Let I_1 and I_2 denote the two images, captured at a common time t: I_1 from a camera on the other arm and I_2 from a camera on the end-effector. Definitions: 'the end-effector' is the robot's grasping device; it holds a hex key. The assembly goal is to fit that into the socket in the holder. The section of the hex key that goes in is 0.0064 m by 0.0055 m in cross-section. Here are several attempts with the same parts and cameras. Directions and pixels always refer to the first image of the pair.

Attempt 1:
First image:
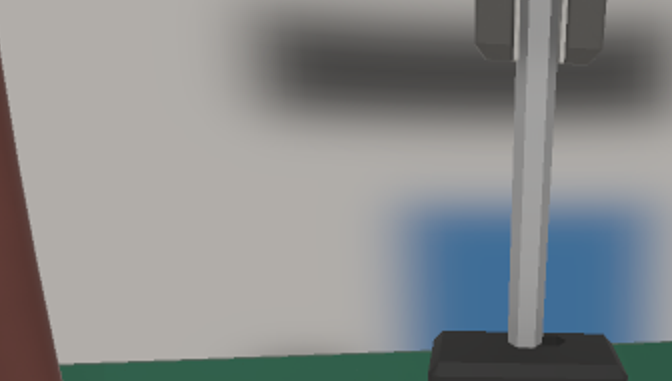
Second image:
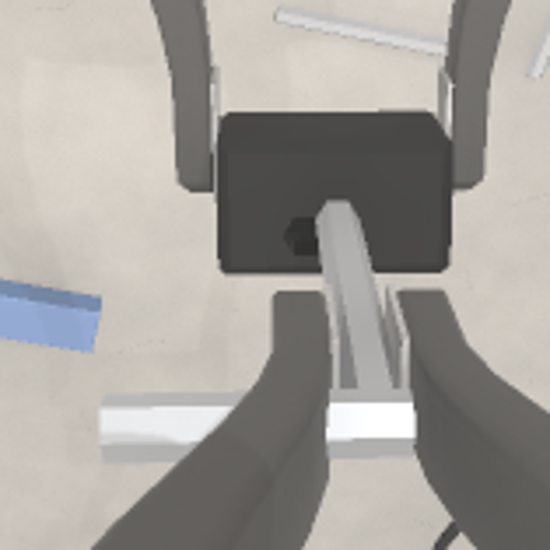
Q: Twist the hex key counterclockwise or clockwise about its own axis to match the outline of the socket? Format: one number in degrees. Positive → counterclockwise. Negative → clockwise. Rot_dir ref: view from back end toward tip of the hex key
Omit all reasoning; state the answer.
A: 0.0
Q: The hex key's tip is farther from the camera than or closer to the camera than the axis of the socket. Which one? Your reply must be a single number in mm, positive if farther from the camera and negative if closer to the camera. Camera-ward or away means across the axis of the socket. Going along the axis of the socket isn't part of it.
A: -3.0
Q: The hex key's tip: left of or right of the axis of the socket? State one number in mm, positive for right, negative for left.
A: -4.4
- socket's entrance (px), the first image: [548, 340]
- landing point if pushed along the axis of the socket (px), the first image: [524, 344]

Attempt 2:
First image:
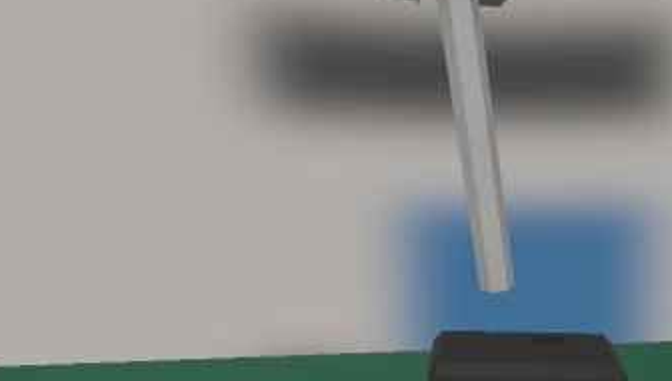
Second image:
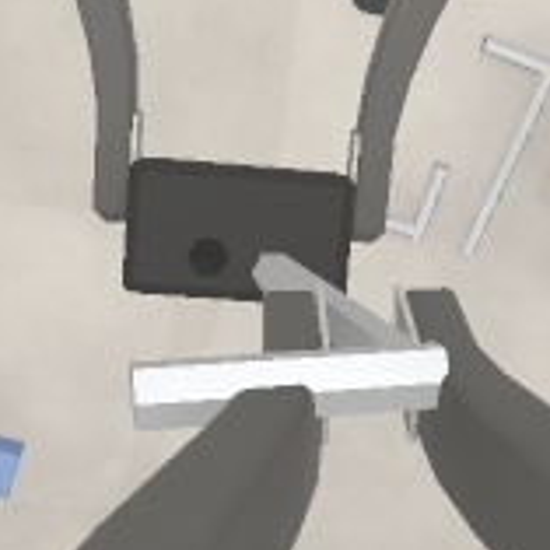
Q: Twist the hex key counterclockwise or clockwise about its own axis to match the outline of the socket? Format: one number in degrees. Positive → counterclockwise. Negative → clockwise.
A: -6.3
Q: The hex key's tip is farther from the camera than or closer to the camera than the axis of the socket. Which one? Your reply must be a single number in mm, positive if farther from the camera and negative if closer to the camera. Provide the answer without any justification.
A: -0.1
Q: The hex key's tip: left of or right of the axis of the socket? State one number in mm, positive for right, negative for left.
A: -9.8
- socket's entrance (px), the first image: [548, 340]
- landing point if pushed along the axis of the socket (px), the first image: [496, 338]

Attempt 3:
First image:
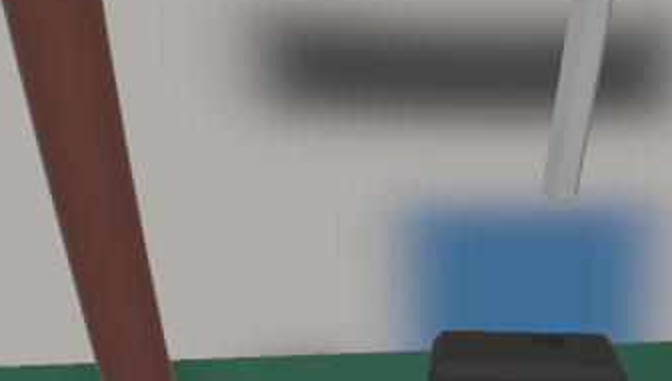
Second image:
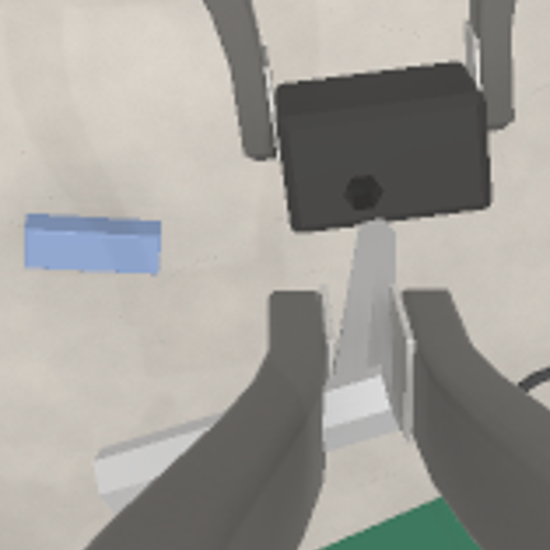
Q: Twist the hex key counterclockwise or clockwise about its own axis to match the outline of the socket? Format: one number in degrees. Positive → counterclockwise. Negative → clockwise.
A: -11.8
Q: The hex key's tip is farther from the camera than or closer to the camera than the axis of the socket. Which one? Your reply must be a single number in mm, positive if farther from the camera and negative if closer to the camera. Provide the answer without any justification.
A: -2.6
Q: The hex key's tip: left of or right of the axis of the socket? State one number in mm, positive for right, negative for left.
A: 0.3
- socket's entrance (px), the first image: [548, 340]
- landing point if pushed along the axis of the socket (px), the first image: [550, 345]

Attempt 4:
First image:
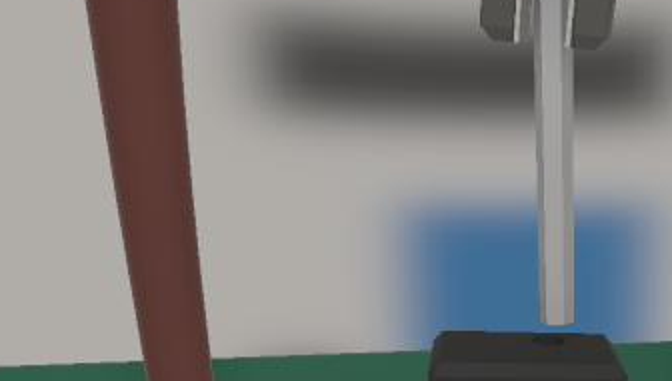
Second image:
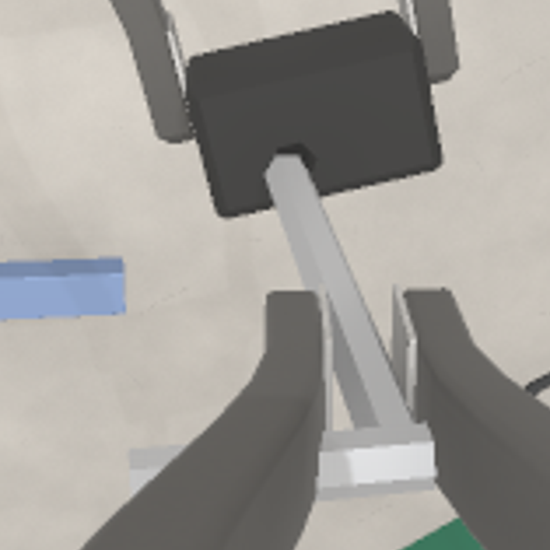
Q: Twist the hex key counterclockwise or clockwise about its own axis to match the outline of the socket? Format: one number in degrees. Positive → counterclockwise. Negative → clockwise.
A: 12.3
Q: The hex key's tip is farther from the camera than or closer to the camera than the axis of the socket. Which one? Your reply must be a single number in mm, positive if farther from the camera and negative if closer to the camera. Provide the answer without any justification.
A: 0.2
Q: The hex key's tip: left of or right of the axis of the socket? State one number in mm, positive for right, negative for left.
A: 1.4
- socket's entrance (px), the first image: [548, 340]
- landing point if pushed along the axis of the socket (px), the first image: [556, 340]

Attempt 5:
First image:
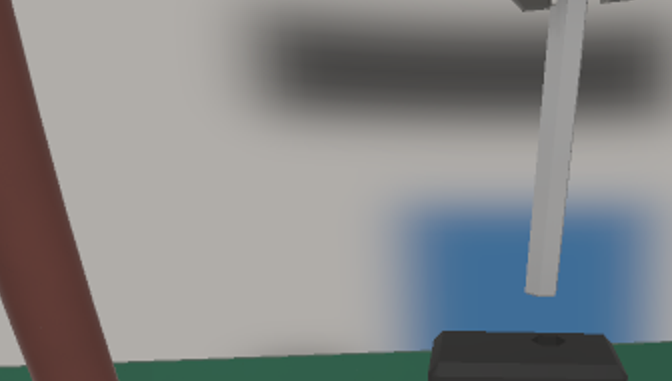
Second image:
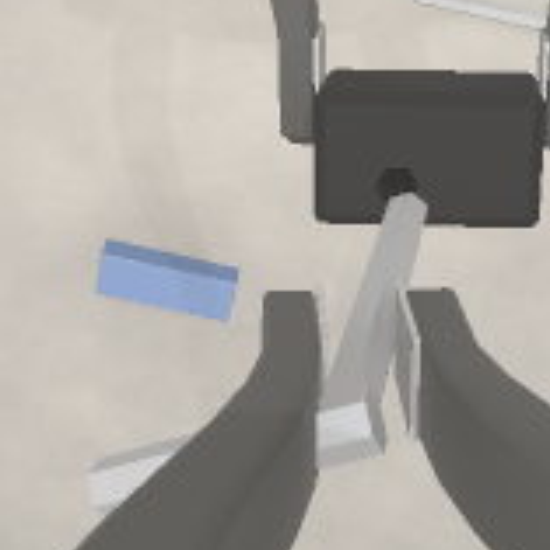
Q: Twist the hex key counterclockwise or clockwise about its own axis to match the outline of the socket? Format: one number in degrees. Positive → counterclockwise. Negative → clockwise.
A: -19.4
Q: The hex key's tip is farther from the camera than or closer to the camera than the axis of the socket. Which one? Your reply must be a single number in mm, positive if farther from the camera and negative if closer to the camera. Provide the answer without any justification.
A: 1.4
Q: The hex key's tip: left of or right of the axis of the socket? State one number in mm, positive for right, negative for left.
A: -2.0
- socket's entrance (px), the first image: [548, 340]
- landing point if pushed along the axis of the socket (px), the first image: [538, 337]

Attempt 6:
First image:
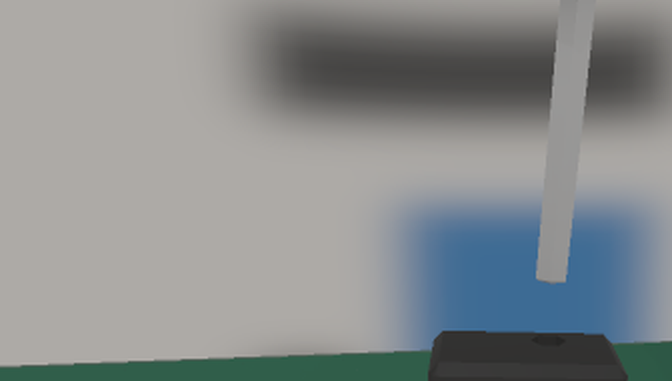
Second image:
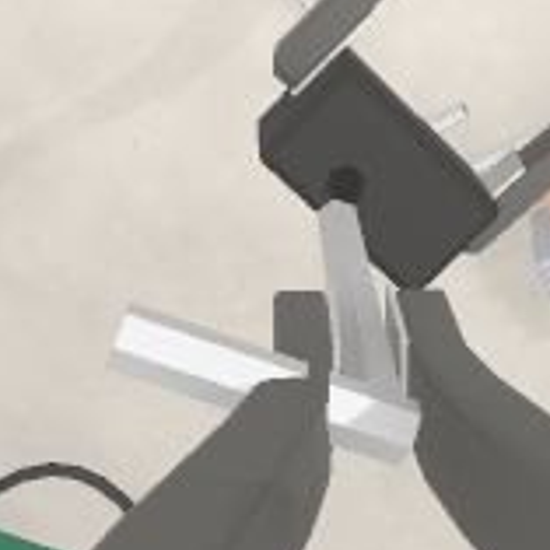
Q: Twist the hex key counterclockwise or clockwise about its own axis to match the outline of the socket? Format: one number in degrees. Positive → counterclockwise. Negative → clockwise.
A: -22.7
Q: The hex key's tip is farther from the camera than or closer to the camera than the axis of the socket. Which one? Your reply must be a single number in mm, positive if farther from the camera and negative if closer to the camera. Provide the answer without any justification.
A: 3.0
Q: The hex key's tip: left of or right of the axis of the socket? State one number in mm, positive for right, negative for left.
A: -0.2
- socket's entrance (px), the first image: [548, 340]
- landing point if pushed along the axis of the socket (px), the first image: [547, 335]
